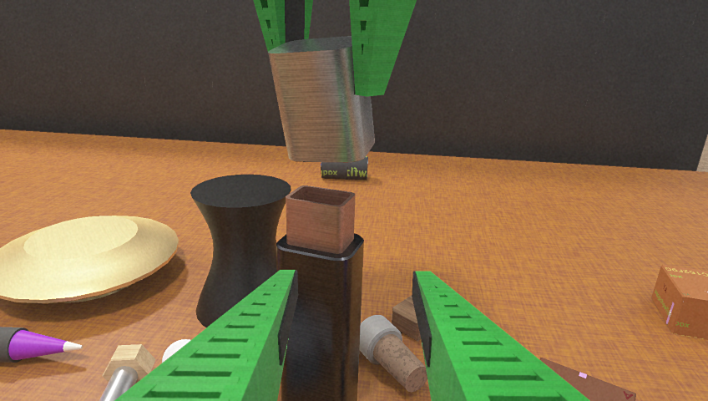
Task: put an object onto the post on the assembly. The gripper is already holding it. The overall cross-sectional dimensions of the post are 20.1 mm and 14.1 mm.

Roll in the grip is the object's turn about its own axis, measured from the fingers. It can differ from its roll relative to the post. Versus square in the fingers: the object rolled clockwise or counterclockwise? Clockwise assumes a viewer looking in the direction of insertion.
Counterclockwise

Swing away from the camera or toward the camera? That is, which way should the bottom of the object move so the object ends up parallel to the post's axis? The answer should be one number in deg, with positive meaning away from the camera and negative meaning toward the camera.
-7

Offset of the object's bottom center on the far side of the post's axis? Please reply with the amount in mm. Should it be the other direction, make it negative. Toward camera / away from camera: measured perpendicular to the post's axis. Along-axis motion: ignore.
7.0

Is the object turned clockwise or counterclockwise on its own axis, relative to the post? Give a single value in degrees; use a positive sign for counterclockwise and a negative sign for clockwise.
2

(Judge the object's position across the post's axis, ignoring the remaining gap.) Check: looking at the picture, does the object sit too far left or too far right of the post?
Too far right

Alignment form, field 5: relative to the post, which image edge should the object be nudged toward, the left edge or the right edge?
Left edge

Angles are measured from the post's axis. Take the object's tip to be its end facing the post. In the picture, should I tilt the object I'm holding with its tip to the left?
Yes
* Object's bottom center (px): (332,149)
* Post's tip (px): (320,195)
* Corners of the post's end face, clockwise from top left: (283,197), (302,184), (357,192), (342,207)
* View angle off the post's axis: 69°
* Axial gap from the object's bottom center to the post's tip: 13.5 mm
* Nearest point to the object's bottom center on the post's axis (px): (321,155)
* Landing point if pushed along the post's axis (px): (331,188)
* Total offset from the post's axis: 7.8 mm
